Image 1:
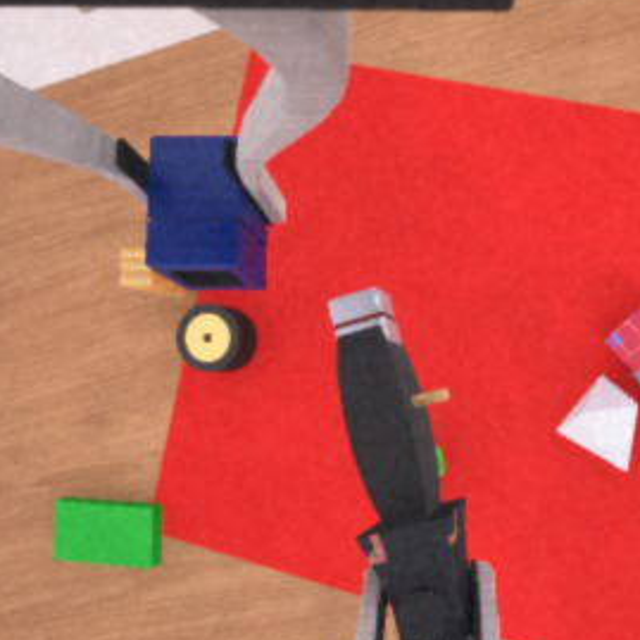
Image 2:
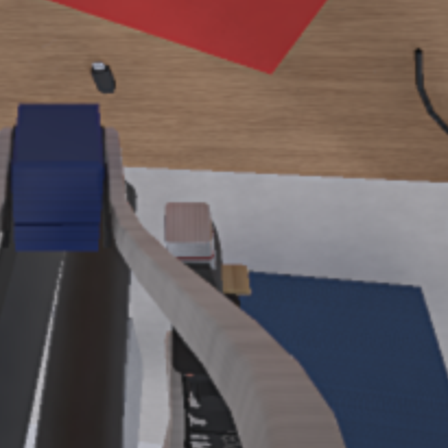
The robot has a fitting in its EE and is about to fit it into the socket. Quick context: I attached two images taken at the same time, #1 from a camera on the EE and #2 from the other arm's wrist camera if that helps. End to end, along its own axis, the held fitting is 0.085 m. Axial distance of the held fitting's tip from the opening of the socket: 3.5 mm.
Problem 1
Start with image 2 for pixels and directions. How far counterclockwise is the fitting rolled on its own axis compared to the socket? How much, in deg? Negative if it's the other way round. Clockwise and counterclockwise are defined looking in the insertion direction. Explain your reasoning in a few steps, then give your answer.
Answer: Across its tip, its midline runs from [165, 221] to [209, 222]
Matched to the socket, that would run from [165, 225] to [208, 218]
So it's rolled about 10° counterclockwise
So: 10
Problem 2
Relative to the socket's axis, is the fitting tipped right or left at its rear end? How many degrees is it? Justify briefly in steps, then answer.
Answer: Tip at [186, 221]
50 mm back along its center line: [209, 339]
If it were straight, that would be at [162, 348]
The difference has a component of 47.0 px right
At about 4.04 px/mm, that's 47.0 / 4.04 = 11.6 mm
Its rear end leans asin(11.6 / 50) = 13° that way, so its tip points left
So: right, 13°
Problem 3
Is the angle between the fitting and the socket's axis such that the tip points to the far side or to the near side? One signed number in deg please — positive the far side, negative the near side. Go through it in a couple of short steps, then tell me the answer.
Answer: Tip at [186, 221]
50 mm back along its center line: [209, 339]
If it were straight, that would be at [162, 348]
The difference has a component of 14.5 px to the far side
At about 4.22 px/mm, that's 14.5 / 4.22 = 3.4 mm
Its rear end leans asin(3.4 / 50) = 4° that way, so its tip points to the near side
So: -4
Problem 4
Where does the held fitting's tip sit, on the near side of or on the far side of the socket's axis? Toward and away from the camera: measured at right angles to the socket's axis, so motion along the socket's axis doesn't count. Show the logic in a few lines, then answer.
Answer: Image 2: tip at [186, 221], socket at [57, 215]
Image 1: tip at [359, 298], socket at [209, 279]
Let g be the gap along the axis, d the offset away from image 2's camera, and s the offset to the right in image 2
s ≈ 26.6 mm
In image 2 it looks 1.3 mm out along the axis: 0.59 g - 0.79 d + 0.15 s = 1.3
In image 1 it looks 1.0 mm out along the axis: 0.97 g + 0.22 d - 0.14 s = 1.0
Solving: g = 3.5 mm, d = 6.0 mm
So: far side
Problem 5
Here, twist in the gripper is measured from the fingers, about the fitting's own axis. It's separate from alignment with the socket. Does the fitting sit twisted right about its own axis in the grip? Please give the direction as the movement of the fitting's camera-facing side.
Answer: no
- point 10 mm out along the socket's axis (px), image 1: [208, 333]
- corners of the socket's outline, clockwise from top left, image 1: [167, 271], [228, 271], [248, 286], [192, 287]
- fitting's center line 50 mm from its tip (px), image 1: [425, 562]
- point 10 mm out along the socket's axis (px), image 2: [56, 246]
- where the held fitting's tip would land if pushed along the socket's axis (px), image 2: [189, 211]
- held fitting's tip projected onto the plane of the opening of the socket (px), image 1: [359, 280]
